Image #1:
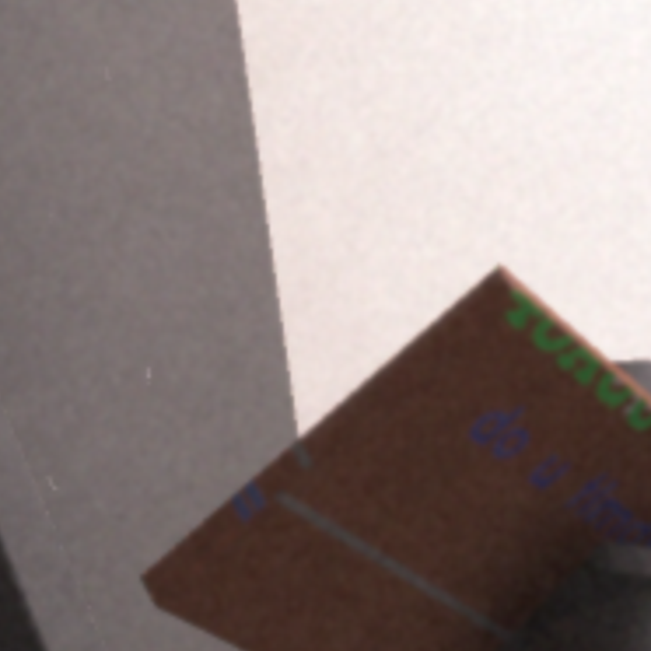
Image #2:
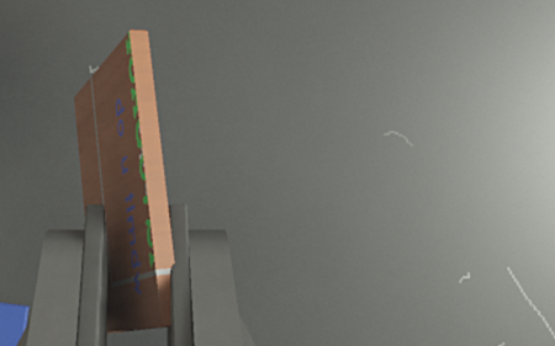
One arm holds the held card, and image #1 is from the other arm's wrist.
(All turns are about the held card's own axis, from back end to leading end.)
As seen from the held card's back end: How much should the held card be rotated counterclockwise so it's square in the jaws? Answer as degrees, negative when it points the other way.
20

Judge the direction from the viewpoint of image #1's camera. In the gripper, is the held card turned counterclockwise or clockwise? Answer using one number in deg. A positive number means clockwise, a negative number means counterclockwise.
-20

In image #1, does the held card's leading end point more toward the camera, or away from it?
Toward

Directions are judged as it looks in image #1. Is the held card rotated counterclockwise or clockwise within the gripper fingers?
Counterclockwise

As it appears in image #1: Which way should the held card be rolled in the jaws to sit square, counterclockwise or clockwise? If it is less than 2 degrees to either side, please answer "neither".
Clockwise
